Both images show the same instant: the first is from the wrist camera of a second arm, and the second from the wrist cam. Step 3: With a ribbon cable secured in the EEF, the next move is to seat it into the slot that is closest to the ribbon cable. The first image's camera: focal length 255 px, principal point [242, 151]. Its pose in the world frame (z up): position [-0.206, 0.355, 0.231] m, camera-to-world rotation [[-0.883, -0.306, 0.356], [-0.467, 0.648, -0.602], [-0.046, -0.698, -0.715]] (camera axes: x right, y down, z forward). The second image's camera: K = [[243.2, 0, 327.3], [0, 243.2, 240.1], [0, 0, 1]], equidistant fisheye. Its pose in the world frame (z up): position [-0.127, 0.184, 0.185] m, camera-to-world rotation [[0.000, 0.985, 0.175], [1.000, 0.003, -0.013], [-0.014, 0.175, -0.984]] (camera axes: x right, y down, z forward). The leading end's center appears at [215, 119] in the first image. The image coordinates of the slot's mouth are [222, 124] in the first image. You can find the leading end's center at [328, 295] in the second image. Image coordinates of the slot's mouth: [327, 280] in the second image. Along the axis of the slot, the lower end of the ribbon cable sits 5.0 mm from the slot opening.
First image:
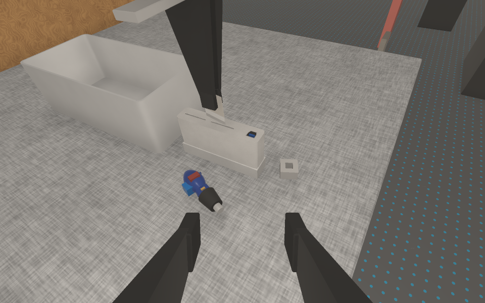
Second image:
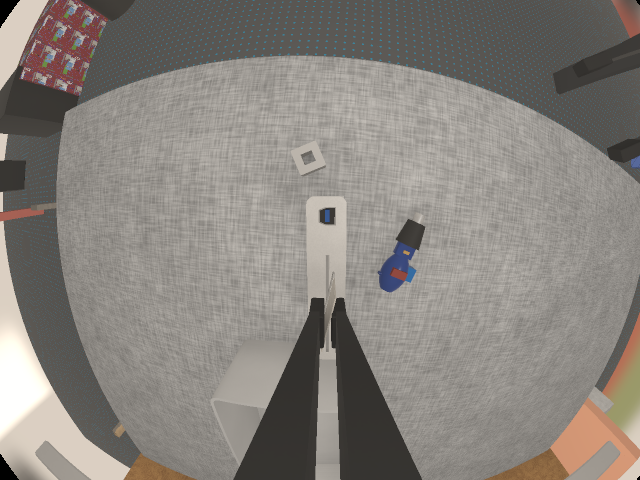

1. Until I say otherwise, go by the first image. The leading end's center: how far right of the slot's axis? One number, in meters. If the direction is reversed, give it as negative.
-0.006

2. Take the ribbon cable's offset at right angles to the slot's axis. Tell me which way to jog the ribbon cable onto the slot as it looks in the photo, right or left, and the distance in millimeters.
Right, 6 millimeters
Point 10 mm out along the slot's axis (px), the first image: [221, 117]
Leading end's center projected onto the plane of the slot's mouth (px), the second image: [328, 291]

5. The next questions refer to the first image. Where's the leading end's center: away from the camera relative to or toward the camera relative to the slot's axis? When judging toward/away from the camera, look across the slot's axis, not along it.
Away

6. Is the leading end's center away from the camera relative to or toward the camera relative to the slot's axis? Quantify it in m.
Away, 0.004 m
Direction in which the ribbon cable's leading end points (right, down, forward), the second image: [0.00, -0.20, 0.98]
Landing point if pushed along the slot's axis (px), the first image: [216, 123]

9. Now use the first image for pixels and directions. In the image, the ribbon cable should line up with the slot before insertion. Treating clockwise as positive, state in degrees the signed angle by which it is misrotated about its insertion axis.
+12°
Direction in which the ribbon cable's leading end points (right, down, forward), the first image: [0.07, 0.70, 0.72]

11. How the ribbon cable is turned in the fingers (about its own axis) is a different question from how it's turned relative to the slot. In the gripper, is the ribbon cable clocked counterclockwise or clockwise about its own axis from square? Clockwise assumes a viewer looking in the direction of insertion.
Clockwise
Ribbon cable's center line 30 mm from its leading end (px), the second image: [328, 322]
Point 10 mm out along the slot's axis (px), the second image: [326, 286]
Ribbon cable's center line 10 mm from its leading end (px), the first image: [214, 112]

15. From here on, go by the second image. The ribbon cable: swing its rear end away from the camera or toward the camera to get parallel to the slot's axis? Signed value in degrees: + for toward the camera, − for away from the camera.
1

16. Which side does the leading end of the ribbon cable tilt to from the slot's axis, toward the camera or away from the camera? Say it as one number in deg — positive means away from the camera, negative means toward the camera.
-1
